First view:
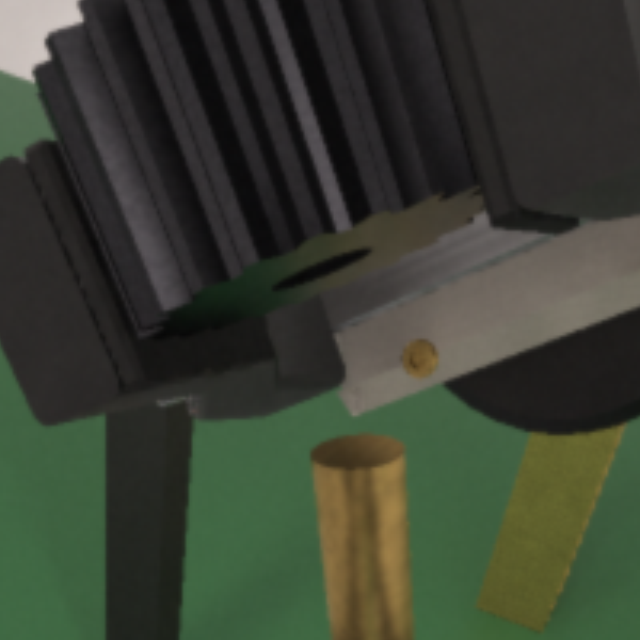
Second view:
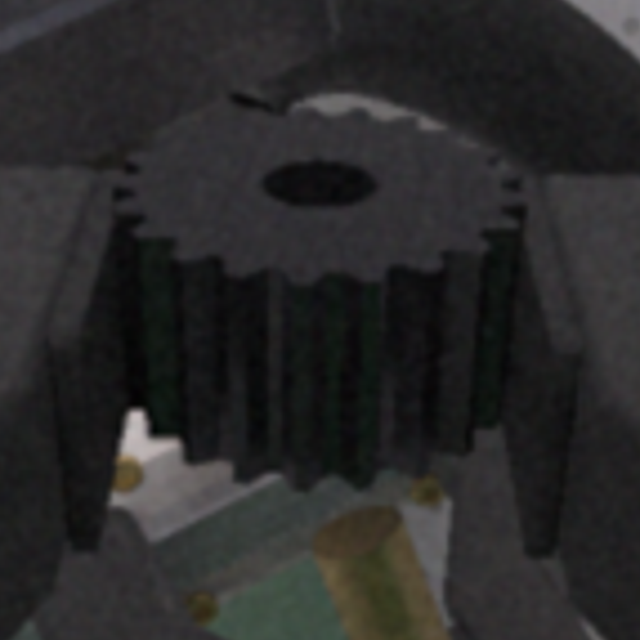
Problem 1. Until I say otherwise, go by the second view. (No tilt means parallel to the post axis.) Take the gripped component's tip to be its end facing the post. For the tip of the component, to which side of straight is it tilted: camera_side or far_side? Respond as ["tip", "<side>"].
["tip", "far_side"]

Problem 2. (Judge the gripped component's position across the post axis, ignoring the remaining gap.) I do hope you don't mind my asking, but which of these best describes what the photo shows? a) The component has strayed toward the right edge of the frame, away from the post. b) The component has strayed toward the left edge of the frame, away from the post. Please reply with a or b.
a

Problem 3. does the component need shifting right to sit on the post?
no

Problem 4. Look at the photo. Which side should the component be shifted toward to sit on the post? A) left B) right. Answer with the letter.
A

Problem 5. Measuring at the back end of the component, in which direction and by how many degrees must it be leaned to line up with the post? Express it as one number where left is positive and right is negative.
+18°

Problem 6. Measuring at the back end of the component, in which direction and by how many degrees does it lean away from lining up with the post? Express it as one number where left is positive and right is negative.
-18°
